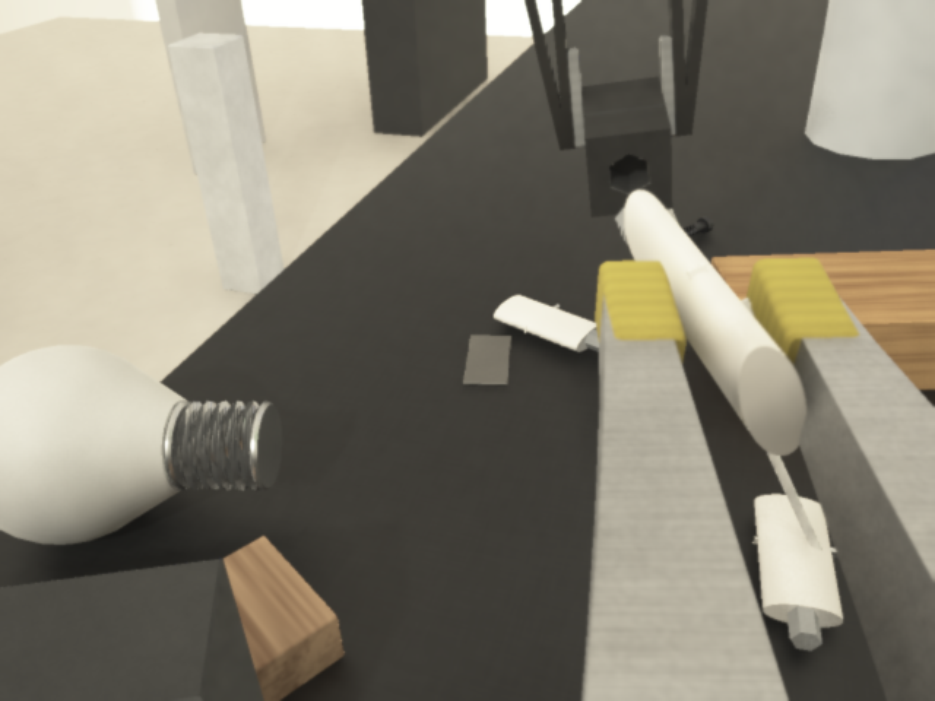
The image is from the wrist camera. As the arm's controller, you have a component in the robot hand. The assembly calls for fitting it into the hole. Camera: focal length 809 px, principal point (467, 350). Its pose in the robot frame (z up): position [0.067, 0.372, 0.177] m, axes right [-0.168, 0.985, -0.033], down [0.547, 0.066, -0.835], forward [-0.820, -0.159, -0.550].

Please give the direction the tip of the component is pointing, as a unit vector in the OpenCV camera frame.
[-0.17, -0.58, 0.80]
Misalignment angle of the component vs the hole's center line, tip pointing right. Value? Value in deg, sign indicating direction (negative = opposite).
-15
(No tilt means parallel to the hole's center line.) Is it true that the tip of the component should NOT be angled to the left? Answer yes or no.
yes
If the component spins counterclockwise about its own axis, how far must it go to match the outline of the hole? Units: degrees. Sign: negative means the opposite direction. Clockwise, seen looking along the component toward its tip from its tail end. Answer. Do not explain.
-15
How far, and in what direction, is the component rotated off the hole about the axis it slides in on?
15 degrees counterclockwise
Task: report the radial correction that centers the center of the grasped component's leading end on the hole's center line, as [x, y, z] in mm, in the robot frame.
[0.0, -0.1, 0.0]
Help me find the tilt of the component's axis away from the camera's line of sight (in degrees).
34
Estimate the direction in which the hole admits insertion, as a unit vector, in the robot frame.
[-0.99, -0.08, 0.12]
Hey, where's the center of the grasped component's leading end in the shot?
(636, 217)
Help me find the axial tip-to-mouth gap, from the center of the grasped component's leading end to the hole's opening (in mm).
14.6
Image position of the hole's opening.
(629, 174)
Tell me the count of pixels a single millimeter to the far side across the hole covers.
5.0
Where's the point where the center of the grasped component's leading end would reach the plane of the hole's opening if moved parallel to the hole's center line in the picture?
(630, 174)
